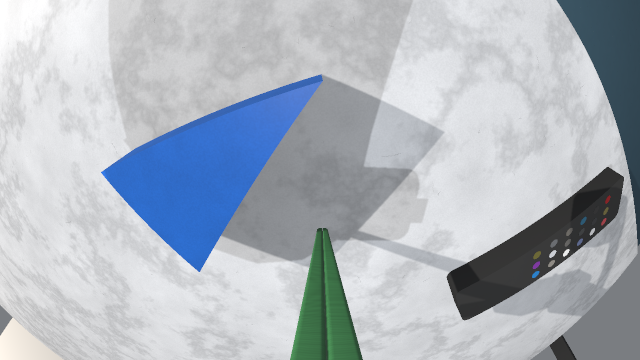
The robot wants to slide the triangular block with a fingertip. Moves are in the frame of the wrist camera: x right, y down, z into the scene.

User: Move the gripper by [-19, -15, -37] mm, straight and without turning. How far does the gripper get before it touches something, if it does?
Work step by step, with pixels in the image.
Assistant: Path of the gripper's tip: [322, 230] to [268, 207]
Height above the table: 7 mm to 33 mm
Nothing is in the way.
Answer: All the way

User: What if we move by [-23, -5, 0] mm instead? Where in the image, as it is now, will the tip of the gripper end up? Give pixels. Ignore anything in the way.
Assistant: [277, 219]
